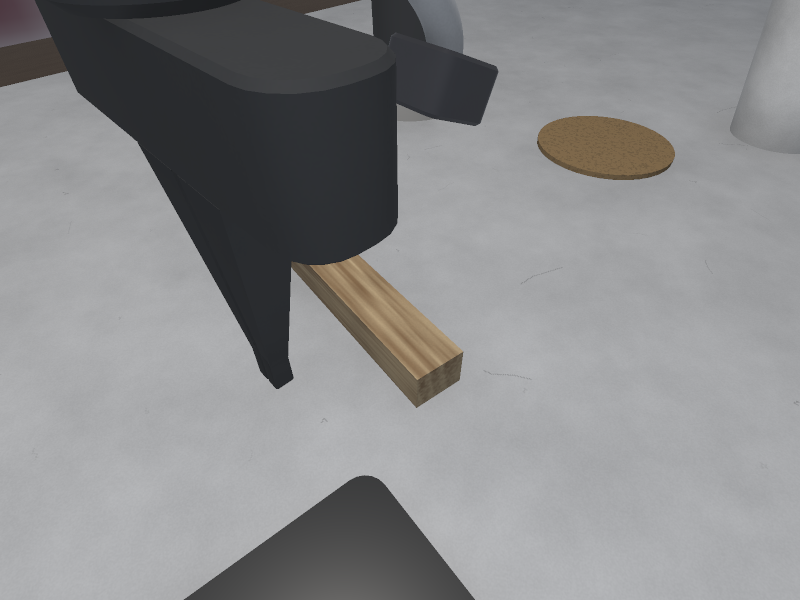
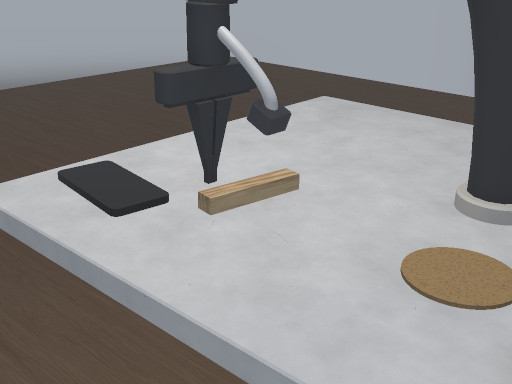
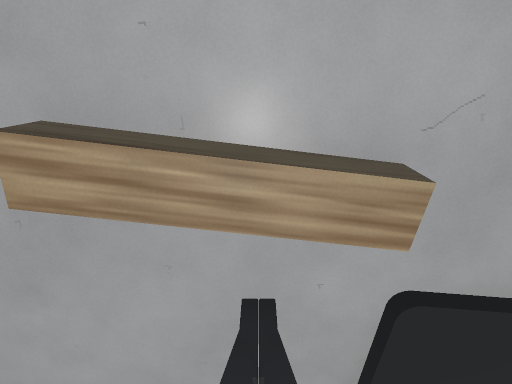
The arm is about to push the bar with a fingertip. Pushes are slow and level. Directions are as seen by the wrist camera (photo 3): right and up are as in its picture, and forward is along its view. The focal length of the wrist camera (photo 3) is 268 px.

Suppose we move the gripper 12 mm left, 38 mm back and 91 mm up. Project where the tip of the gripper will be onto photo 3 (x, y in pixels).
(219, 52)

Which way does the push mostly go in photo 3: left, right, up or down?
up

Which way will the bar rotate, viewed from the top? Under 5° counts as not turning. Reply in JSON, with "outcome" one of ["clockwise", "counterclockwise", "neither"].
{"outcome": "counterclockwise"}
